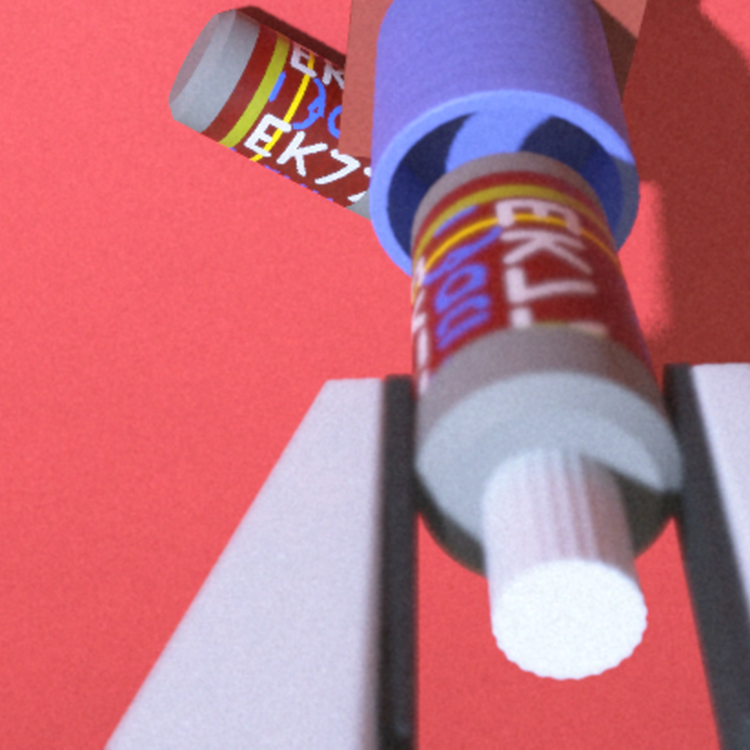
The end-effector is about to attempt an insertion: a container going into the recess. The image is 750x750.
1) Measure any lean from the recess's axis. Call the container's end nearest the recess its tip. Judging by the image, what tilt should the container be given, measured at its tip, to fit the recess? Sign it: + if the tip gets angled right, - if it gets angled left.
2°
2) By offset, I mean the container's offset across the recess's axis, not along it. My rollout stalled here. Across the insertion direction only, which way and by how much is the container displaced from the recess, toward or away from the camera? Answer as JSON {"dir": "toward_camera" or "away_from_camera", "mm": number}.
{"dir": "toward_camera", "mm": 4}
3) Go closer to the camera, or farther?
Farther.
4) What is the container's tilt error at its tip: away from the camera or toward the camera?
The tip is off by 11° away from the camera.
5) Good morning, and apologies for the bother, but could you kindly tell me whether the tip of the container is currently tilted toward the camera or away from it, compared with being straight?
Away
